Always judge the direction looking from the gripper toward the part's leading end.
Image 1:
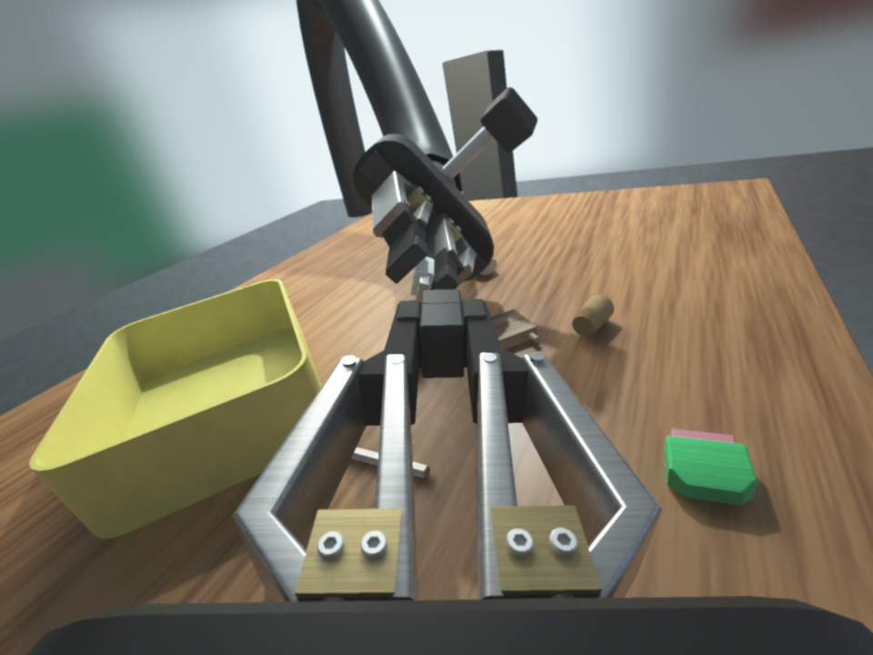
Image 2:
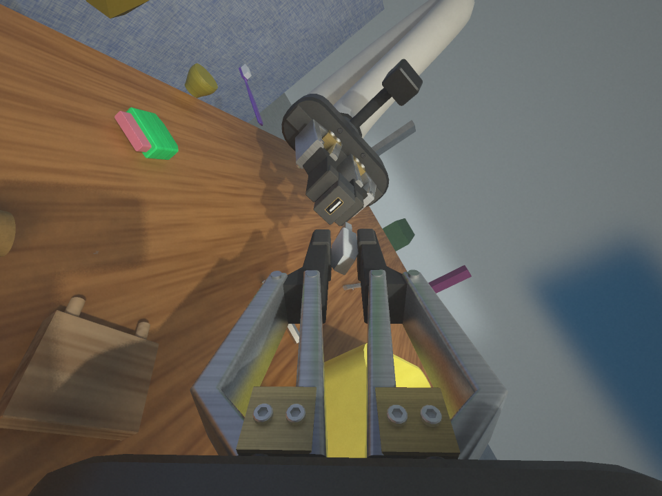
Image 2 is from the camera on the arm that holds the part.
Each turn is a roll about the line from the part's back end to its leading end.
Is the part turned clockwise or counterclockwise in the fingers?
clockwise
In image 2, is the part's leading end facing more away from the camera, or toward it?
away
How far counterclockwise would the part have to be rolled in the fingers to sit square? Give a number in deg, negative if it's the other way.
30
